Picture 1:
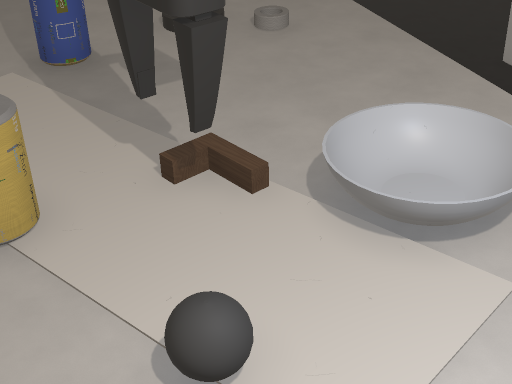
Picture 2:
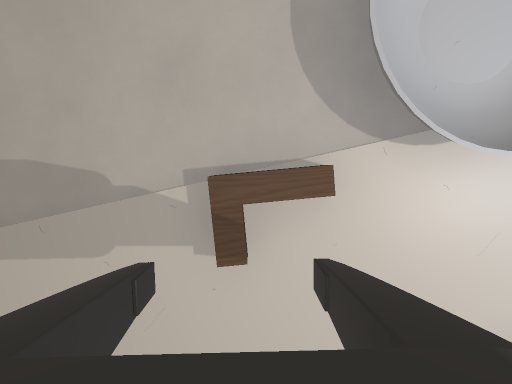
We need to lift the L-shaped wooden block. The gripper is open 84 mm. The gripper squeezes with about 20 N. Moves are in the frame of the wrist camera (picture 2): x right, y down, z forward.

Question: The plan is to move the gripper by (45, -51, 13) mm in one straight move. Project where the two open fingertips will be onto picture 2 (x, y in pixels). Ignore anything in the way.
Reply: (240, 180) and (386, 178)

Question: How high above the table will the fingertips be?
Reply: 53 mm

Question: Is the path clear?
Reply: Yes.
